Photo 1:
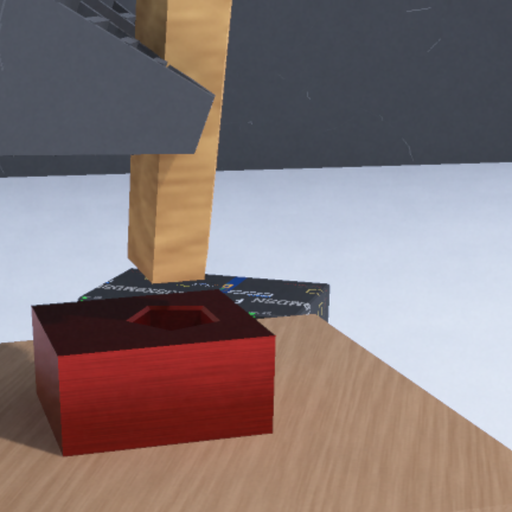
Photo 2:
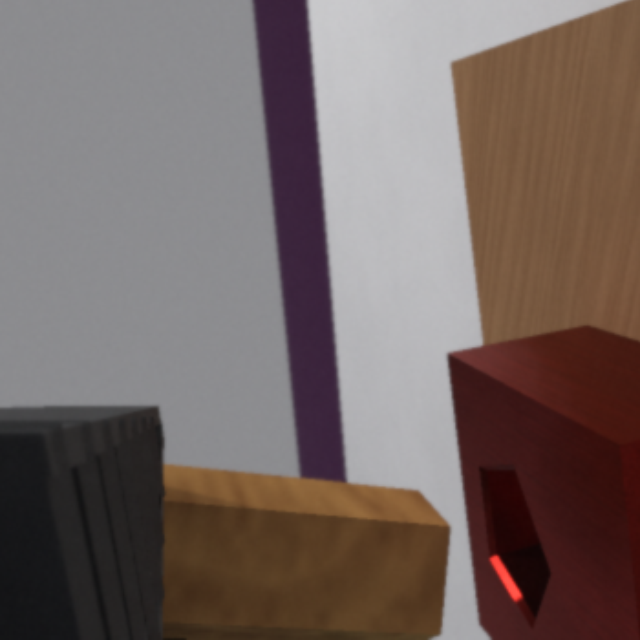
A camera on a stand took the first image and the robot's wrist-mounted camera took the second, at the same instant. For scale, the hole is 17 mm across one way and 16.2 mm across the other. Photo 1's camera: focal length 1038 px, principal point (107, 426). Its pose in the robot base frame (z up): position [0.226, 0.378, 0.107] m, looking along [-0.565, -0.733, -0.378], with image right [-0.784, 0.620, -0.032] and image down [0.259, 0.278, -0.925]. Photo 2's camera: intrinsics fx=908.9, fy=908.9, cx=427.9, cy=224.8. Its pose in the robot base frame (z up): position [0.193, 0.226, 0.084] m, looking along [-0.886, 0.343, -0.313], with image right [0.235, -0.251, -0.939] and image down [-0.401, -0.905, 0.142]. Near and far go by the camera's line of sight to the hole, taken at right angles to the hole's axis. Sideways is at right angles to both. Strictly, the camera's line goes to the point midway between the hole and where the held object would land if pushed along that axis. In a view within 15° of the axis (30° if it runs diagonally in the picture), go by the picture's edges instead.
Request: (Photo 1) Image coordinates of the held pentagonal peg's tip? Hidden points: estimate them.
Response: (170, 261)

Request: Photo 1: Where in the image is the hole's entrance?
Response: (173, 316)

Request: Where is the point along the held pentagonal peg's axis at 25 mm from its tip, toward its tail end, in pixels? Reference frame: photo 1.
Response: (178, 143)

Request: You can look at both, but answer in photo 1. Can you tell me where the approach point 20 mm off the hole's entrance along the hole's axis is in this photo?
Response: (172, 216)

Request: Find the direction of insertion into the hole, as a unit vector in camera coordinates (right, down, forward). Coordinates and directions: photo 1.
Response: [0.03, 0.93, 0.38]

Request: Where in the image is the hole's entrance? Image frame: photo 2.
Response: (511, 537)

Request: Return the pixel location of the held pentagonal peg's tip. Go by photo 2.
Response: (420, 571)

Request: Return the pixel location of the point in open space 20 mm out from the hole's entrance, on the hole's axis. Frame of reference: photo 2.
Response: (336, 585)

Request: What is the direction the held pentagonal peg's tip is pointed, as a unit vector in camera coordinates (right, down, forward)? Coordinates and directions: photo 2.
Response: [0.92, 0.20, 0.34]

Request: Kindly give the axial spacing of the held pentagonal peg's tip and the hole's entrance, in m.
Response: 0.0110

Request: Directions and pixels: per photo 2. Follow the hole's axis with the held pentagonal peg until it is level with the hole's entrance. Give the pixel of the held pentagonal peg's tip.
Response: (513, 545)

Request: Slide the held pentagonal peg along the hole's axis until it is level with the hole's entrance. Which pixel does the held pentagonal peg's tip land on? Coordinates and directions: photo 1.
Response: (171, 315)

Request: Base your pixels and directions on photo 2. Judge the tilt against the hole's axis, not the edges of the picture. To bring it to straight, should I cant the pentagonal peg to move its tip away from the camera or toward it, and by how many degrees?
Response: Tip toward the camera, 10°

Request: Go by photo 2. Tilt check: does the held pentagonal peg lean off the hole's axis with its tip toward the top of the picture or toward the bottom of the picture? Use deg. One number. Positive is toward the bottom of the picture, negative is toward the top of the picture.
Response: 17

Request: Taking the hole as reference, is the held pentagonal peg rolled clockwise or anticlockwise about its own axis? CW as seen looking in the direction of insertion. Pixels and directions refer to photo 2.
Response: Clockwise

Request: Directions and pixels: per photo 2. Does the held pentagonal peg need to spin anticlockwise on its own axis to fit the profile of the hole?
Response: Yes
